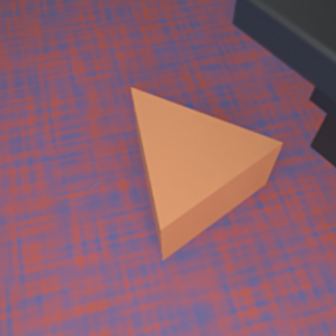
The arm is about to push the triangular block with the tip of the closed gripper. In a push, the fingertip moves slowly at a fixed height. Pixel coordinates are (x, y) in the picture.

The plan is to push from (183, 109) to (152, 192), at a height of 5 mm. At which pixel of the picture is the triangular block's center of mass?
(189, 170)

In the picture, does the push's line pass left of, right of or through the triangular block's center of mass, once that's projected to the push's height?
Left of it

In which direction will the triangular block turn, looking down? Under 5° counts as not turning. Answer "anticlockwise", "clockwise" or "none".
anticlockwise
